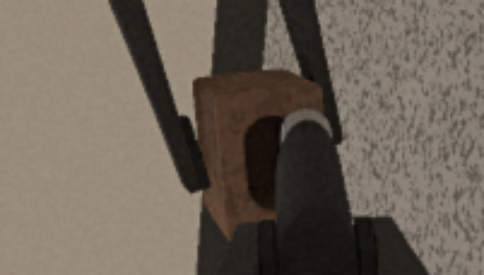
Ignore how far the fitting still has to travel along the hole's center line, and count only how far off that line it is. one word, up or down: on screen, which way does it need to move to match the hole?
down
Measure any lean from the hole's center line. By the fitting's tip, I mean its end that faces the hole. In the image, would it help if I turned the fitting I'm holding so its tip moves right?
No
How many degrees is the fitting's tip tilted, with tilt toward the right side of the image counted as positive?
12°
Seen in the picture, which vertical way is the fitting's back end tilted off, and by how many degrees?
Down, 4°
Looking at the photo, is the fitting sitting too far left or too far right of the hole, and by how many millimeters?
Too far right, 5 mm
